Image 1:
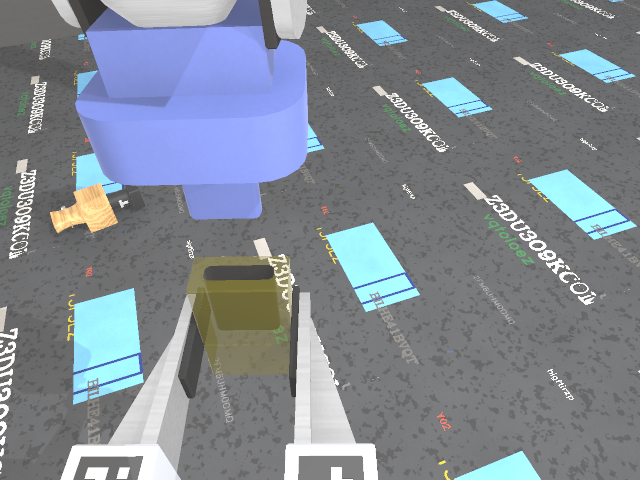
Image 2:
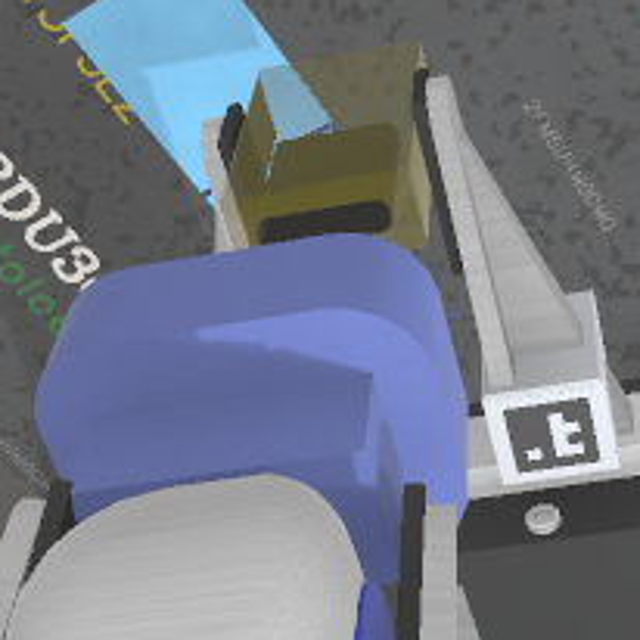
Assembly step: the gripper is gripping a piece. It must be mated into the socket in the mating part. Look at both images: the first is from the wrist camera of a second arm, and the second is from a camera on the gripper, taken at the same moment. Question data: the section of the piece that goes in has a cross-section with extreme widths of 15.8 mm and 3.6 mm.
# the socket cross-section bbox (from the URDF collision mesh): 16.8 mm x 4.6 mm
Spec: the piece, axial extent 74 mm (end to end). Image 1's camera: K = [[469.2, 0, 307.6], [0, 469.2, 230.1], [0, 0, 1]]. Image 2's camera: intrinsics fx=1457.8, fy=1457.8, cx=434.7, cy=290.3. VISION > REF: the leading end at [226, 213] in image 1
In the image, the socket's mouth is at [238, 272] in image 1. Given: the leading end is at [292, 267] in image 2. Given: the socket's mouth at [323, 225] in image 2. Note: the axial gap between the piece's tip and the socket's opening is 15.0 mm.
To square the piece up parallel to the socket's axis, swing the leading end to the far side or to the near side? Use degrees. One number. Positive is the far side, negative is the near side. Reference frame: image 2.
0

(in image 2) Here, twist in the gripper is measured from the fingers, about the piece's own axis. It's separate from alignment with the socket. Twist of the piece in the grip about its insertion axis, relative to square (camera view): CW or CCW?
CCW

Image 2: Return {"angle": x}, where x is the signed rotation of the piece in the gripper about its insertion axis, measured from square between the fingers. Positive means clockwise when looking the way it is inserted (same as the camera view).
{"angle": -12}

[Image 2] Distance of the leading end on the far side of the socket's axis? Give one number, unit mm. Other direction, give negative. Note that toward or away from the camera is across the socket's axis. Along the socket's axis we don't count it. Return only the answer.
-3.2

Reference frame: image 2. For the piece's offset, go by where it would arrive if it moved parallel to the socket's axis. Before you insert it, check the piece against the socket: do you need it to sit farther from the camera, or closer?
Farther

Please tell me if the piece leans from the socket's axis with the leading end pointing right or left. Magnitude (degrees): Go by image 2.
0°

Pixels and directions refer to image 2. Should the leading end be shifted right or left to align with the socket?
right

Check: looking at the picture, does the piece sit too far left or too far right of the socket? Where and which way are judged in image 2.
Too far left

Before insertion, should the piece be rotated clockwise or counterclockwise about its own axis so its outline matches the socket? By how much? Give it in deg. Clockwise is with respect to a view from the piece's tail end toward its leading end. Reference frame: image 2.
0°
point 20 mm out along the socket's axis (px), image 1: [226, 208]
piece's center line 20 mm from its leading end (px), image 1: [210, 135]
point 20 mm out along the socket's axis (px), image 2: [307, 320]
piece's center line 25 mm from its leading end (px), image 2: [264, 408]
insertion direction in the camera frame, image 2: [0.03, -0.56, 0.83]
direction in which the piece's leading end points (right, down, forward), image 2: [0.03, -0.56, 0.83]
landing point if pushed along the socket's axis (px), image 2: [306, 198]
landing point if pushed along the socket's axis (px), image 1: [236, 260]

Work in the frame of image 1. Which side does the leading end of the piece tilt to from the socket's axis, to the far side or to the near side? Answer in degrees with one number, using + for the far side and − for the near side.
0
